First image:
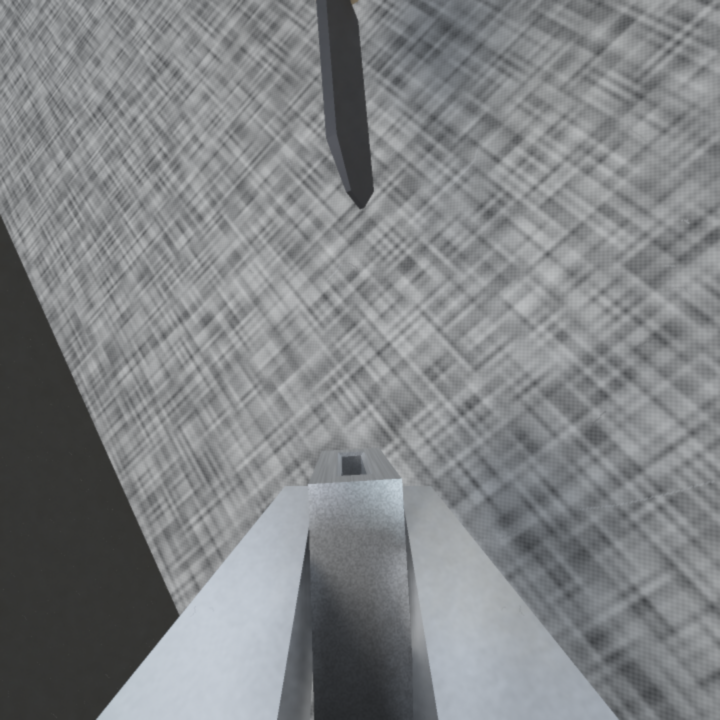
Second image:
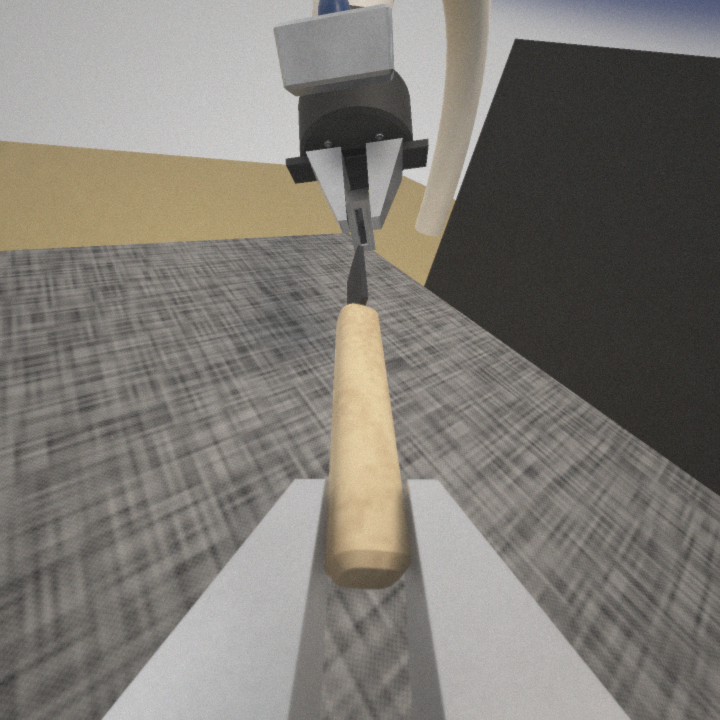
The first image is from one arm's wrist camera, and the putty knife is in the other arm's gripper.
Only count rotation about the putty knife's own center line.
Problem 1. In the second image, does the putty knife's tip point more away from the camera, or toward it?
away
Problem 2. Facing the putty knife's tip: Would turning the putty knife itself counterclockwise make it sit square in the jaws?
no
